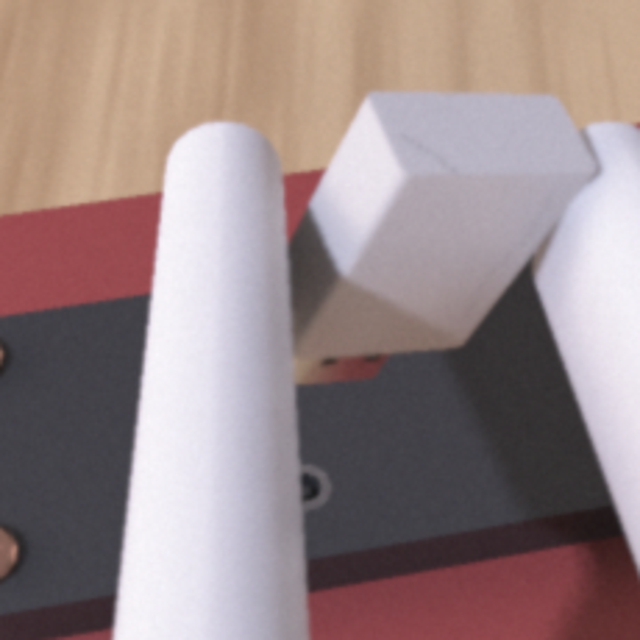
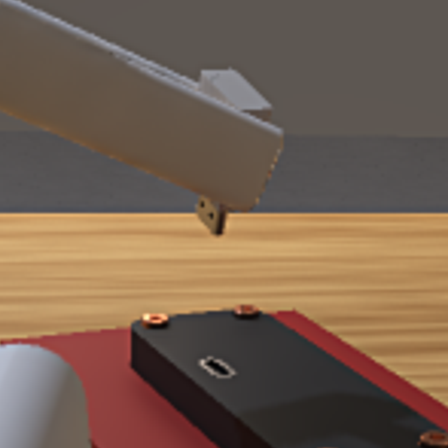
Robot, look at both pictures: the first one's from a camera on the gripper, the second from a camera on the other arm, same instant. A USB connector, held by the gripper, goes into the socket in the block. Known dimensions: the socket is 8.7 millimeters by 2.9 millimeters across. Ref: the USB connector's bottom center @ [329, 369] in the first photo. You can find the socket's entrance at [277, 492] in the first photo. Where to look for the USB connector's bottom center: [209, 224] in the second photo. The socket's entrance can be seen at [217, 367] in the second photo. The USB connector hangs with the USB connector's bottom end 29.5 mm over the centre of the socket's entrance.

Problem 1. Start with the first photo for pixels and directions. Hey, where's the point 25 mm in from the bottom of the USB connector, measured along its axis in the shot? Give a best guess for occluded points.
[468, 155]
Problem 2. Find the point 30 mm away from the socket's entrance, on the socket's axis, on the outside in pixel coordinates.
[285, 330]
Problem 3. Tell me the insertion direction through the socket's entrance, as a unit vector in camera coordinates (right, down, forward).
[0.00, 0.61, 0.79]
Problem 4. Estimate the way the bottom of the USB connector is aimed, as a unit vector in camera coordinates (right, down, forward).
[-0.30, 0.64, 0.71]
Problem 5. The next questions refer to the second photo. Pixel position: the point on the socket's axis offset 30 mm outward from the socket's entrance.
[221, 217]
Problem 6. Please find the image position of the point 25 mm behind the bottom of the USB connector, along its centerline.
[234, 100]
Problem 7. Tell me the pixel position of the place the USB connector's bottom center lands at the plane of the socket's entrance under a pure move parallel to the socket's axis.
[205, 374]
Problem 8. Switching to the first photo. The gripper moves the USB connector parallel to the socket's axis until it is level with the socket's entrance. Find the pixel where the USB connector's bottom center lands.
[313, 523]
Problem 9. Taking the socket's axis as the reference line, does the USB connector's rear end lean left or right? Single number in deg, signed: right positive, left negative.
17
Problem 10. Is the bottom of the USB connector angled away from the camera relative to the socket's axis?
no
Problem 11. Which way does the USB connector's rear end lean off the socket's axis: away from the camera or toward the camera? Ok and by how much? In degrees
away, 6°
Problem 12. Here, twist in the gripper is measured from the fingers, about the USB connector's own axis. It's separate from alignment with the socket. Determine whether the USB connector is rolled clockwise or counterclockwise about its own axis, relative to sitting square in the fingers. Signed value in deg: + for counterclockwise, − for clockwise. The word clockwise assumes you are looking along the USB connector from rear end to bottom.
17
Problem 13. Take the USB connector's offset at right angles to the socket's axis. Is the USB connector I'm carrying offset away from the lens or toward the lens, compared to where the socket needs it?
It's offset toward the lens.
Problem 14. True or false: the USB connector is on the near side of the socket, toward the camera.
True
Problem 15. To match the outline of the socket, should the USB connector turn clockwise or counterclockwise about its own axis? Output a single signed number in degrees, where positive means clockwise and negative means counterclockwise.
5
